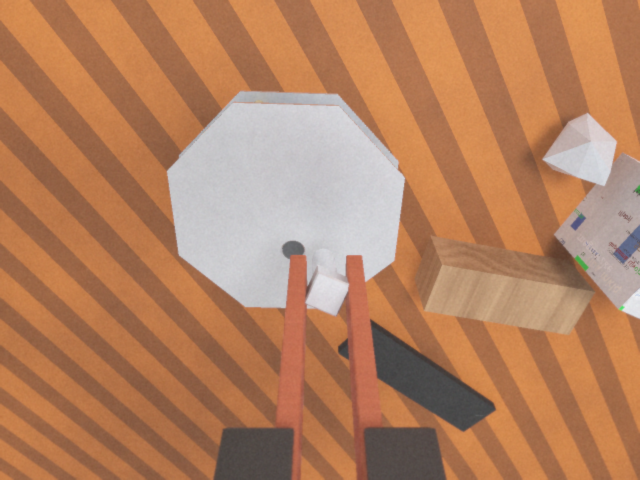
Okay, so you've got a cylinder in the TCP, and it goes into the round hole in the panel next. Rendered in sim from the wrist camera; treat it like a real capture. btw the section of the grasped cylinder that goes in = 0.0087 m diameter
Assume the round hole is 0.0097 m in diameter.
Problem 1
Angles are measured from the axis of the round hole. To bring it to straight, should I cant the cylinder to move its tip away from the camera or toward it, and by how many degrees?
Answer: Tip toward the camera, 16.8°
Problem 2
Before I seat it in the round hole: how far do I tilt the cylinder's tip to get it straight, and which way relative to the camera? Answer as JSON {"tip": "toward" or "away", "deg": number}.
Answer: {"tip": "toward", "deg": 16.8}
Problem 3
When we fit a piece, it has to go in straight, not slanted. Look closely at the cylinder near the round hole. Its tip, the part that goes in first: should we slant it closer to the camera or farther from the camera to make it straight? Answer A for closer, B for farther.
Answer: A
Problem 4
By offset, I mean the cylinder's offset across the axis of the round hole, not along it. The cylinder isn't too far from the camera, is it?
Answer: No, it isn't.
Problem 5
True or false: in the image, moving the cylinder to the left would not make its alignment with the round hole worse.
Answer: True
